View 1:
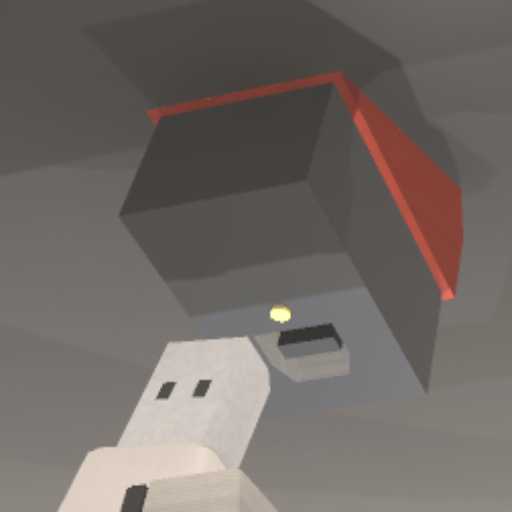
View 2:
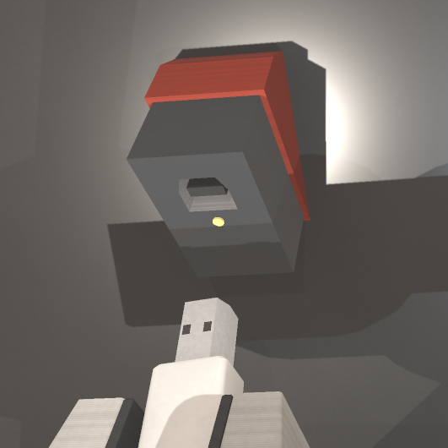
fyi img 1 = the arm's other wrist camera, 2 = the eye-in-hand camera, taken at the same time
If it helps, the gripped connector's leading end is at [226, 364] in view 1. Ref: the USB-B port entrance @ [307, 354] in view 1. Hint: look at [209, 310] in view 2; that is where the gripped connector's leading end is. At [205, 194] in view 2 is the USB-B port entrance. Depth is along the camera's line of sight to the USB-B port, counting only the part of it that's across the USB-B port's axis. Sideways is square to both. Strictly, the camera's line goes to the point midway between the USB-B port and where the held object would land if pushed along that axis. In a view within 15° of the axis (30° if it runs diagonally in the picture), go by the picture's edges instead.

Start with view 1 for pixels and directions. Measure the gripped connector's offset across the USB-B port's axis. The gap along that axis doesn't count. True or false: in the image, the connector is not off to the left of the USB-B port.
False
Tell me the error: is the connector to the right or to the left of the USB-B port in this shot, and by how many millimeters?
To the left, 7.2 millimeters
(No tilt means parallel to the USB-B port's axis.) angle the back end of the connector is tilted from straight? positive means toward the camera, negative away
-2°
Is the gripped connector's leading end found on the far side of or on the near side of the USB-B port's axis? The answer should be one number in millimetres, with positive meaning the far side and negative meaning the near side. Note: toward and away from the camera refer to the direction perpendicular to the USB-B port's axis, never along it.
-13.4
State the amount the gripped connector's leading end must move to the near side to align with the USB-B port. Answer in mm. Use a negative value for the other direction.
-13.4
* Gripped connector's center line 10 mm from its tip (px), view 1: [184, 458]
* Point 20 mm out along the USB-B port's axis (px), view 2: [173, 291]
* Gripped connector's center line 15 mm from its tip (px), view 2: [197, 390]
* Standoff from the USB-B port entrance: 13.4 mm
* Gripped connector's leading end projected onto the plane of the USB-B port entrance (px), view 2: [226, 249]
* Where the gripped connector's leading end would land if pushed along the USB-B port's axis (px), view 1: [259, 254]
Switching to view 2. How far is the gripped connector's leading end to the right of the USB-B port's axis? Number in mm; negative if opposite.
6.1
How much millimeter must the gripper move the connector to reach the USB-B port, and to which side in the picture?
6.1 mm to the left
